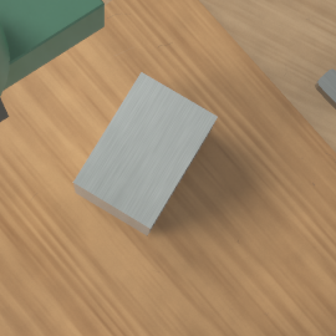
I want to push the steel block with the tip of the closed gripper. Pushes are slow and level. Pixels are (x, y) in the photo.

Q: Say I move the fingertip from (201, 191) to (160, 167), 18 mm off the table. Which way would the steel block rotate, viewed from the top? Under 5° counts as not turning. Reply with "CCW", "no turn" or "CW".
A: no turn
